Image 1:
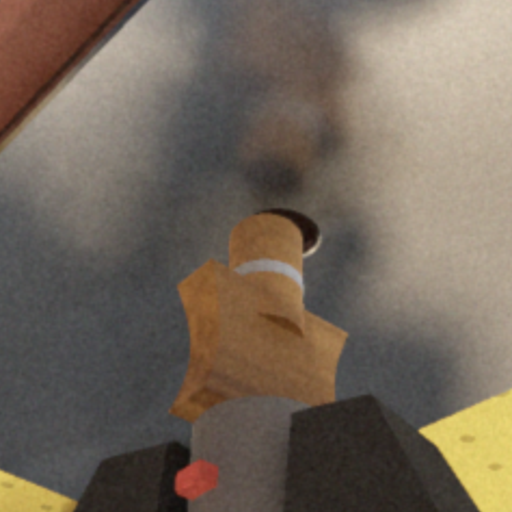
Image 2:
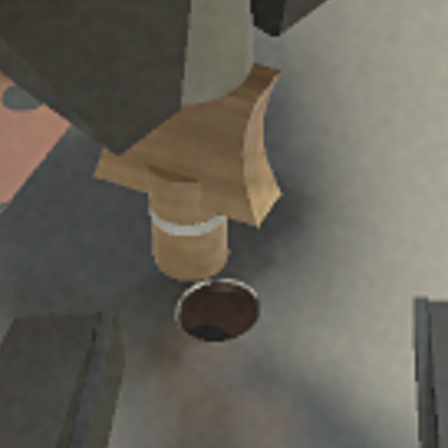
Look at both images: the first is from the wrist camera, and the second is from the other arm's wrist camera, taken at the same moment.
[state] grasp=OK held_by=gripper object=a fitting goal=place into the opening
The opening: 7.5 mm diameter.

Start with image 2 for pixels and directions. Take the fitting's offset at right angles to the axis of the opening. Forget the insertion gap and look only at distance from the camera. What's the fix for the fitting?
Move it toward the camera.

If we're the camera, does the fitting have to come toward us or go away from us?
toward us

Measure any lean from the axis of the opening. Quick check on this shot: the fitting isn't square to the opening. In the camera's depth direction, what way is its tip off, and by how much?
Toward the camera, 3°

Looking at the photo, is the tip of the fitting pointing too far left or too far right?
It's pointing too far left.

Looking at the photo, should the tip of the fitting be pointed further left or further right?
It should be pointed further right.
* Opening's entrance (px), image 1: (281, 235)
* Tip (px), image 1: (266, 237)
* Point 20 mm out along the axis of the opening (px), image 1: (263, 410)
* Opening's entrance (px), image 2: (218, 309)
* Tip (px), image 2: (191, 256)
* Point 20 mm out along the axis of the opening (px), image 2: (195, 146)
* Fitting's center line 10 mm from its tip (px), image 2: (186, 172)
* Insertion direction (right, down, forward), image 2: [0.01, 0.66, 0.75]
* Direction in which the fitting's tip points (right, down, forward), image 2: [-0.04, 0.71, 0.71]
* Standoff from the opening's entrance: 3.6 mm
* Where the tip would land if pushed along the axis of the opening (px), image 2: (195, 283)
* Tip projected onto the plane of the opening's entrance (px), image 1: (269, 207)

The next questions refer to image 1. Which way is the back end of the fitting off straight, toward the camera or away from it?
Toward the camera, by 2°.

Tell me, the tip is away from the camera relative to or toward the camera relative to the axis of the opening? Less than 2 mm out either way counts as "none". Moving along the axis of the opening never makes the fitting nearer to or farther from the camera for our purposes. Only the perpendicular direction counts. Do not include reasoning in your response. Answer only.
Toward
